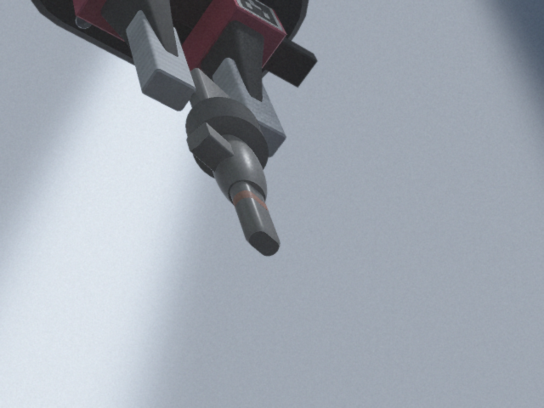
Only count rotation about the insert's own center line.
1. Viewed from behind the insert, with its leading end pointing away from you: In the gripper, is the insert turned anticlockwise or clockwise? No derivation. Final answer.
Anticlockwise
